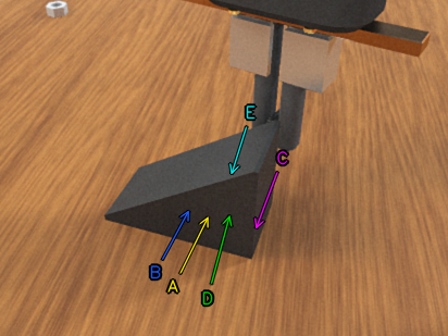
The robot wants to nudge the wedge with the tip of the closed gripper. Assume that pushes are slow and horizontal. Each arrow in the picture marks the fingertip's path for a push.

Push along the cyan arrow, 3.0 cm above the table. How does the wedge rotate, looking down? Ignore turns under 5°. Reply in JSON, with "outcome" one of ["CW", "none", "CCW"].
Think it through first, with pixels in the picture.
The push goes from (246, 126) to (231, 173).
In the picture, it goes mostly down.
The center of mass is at (210, 190). Projected to the push's height, it's at (211, 168).
The push's line passes right of the center of mass.
Pushing down, right of the center of mass, turns it clockwise.
Answer: {"outcome": "CW"}
